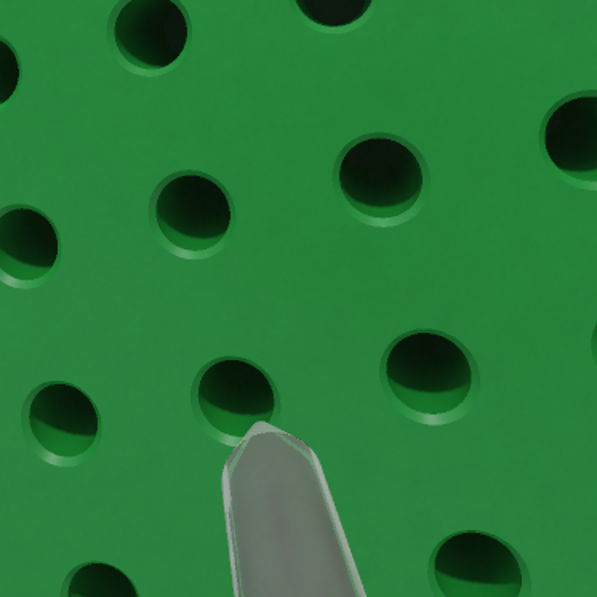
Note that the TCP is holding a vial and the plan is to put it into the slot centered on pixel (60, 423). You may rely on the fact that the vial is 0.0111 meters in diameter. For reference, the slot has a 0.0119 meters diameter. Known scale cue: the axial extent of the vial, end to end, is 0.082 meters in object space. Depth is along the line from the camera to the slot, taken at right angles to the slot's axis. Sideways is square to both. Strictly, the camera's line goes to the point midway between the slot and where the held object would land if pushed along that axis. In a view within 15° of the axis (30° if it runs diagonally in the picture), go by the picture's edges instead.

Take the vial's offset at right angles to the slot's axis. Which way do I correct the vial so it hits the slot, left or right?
left

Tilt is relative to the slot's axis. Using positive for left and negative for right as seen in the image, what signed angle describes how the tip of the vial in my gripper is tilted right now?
12°

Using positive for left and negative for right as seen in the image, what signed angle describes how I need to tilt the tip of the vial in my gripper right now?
-12°

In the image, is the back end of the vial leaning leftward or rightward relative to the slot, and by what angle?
Rightward, 12°

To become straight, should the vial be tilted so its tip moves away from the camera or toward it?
It should be tilted so its tip moves toward the camera.

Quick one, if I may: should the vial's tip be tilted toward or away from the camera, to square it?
Toward

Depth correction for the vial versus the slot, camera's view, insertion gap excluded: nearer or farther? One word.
farther
